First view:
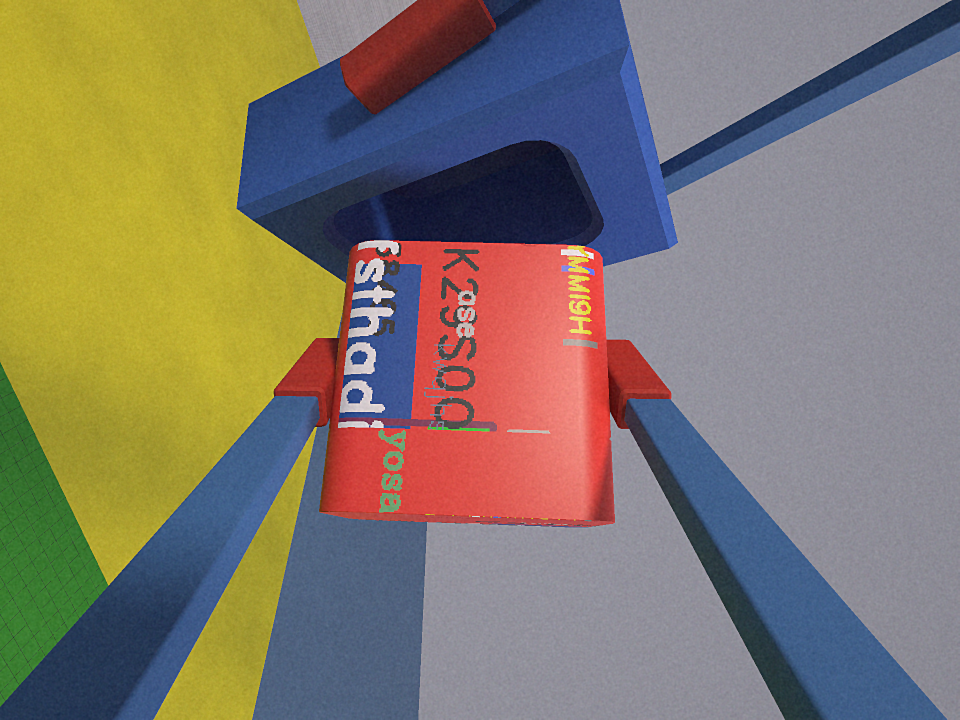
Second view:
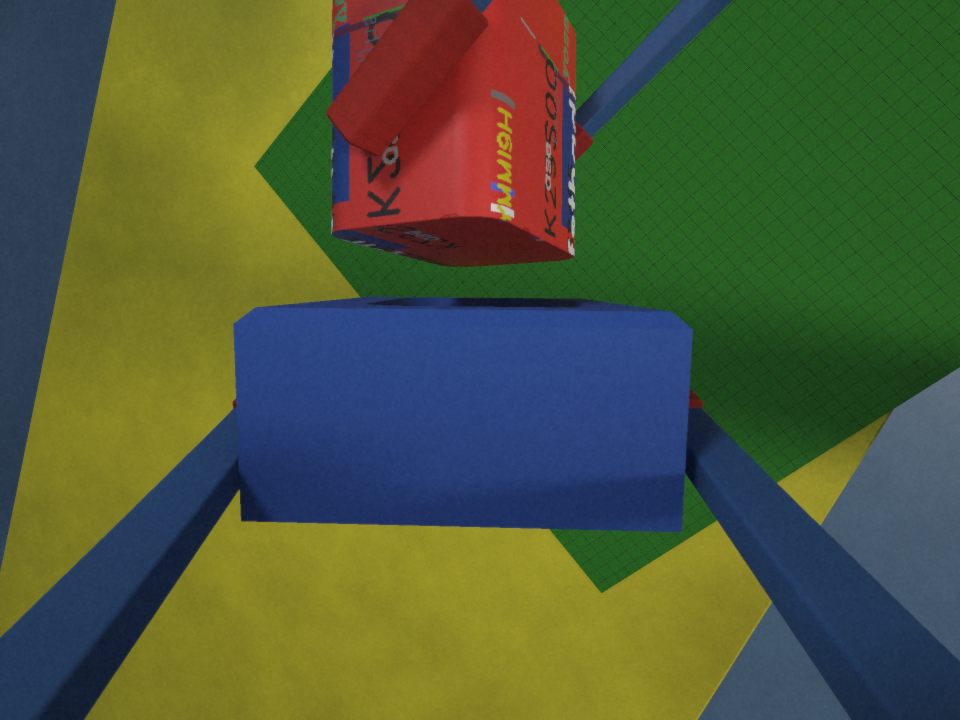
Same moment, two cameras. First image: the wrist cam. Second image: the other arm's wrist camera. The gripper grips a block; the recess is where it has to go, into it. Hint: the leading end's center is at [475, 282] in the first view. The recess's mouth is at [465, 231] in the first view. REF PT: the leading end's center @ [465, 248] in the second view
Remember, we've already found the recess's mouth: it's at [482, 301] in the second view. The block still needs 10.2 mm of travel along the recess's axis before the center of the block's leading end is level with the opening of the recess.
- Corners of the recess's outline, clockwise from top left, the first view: [318, 225], [553, 137], [601, 237], [408, 294]
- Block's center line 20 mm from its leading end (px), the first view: [472, 377]
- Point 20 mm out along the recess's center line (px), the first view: [471, 319]
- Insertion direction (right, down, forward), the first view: [-0.06, -0.92, 0.38]
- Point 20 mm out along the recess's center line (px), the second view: [483, 196]
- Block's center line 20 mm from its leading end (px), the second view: [465, 143]
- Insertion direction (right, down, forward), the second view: [-0.01, 0.99, 0.11]
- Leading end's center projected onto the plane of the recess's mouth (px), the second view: [464, 301]
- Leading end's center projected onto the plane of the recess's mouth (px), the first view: [472, 240]
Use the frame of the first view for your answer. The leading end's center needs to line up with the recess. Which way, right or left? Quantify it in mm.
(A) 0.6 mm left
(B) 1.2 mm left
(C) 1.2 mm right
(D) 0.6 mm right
B
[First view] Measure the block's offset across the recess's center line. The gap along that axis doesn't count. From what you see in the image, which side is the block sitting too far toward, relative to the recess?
The right
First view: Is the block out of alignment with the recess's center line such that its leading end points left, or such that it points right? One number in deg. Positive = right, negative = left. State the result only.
6
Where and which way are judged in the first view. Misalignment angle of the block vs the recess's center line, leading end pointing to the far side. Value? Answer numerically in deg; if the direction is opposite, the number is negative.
-3
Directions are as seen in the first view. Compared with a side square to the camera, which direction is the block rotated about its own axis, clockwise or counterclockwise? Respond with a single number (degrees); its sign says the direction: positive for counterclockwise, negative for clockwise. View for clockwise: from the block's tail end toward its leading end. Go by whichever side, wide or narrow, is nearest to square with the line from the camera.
1
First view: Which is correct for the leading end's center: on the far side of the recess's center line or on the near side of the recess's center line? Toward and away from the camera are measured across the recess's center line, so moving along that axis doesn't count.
Far side
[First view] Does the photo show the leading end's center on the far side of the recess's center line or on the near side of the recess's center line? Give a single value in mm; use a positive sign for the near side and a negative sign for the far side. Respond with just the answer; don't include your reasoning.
-3.2
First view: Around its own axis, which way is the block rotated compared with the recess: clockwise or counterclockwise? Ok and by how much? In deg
Clockwise, 25°
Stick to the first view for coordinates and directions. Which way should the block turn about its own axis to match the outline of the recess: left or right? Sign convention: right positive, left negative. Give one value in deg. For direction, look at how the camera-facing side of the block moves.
-25
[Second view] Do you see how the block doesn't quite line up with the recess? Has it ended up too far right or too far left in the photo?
It's ended up too far left.
